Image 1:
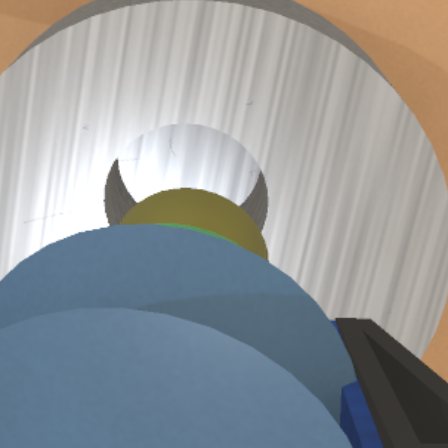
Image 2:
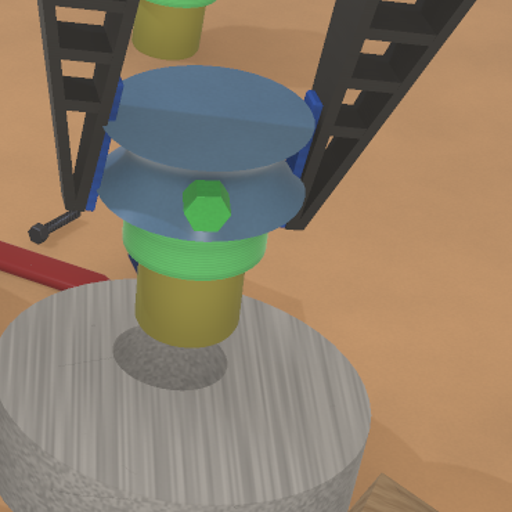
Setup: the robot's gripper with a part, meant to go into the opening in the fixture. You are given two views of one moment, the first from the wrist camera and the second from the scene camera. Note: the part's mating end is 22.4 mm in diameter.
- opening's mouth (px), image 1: (185, 201)
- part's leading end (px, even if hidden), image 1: (190, 257)
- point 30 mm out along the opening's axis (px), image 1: (177, 295)
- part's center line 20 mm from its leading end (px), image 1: (172, 334)
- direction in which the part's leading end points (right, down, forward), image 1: [0.16, -0.31, 0.94]
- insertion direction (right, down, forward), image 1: [0.08, -0.28, 0.96]
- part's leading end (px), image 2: (186, 318)
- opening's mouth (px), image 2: (170, 356)
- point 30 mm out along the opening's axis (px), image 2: (190, 240)
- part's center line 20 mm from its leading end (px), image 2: (193, 241)
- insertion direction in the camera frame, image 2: [-0.08, 0.83, 0.56]
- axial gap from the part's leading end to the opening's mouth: 12 mm
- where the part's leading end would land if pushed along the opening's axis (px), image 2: (177, 365)
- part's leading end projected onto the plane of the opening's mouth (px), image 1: (192, 221)
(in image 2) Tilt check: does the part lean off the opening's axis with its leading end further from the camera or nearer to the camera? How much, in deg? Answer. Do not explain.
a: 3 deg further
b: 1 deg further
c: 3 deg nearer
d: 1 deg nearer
a
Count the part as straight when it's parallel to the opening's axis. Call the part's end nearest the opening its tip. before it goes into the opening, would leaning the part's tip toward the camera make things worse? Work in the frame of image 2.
no
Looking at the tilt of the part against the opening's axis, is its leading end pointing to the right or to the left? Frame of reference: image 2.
right
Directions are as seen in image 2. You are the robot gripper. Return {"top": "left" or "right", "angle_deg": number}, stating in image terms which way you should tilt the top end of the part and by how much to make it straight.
{"top": "right", "angle_deg": 4}
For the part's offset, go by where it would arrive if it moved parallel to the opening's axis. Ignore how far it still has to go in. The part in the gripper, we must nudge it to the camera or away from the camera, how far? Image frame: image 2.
Away from the camera, 3 mm.
